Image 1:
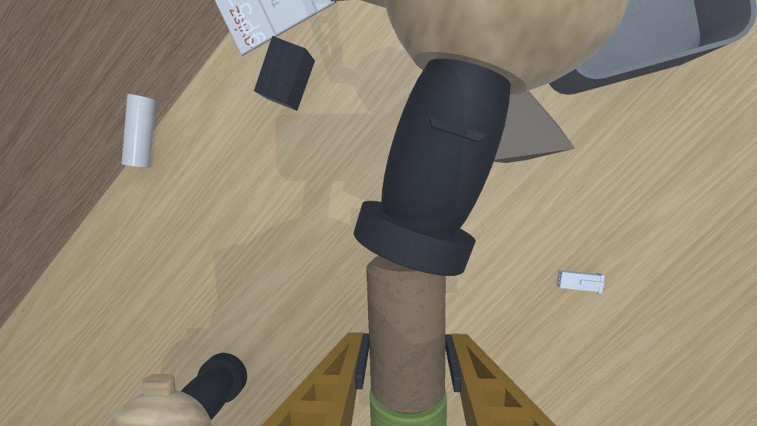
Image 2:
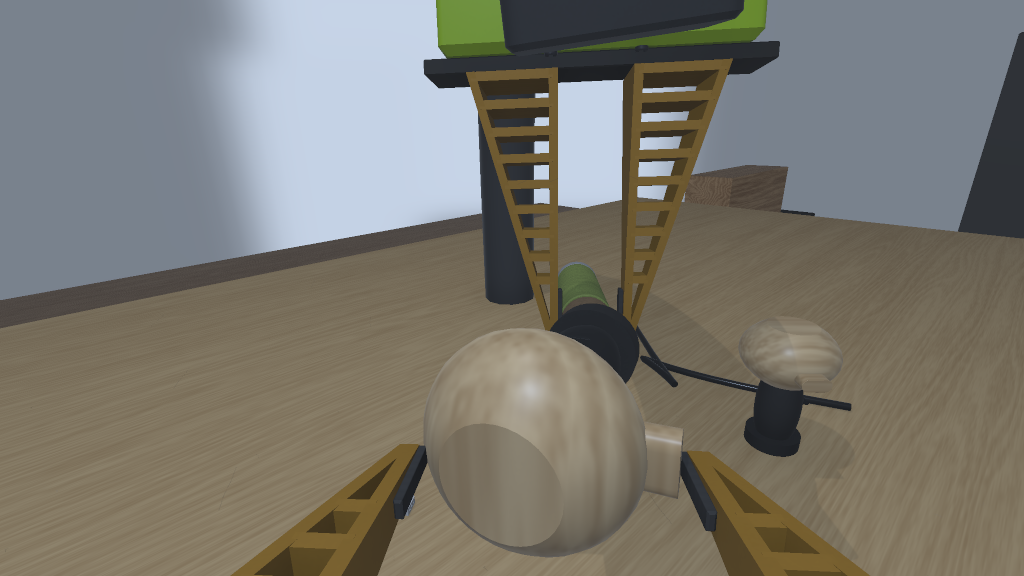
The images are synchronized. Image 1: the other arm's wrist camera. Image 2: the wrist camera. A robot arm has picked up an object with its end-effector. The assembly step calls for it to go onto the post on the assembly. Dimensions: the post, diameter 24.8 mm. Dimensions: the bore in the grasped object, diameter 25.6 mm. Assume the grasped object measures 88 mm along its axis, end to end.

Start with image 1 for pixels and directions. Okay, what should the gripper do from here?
Tilt the object's back end 19° left, pivoting on its leading end. Shift the object 1 mm left and 7 mm away from the camera. Then guide it straight on.
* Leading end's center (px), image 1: [408, 249]
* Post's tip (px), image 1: [405, 260]
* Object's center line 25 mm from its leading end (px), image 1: [436, 166]
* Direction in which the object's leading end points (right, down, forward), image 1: [-0.29, 0.93, 0.20]
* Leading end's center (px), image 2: [594, 345]
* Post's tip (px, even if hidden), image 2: [595, 356]
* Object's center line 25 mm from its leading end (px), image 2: [577, 370]
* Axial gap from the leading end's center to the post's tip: 6 mm
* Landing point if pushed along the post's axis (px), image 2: [593, 339]
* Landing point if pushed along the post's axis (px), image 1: [408, 267]
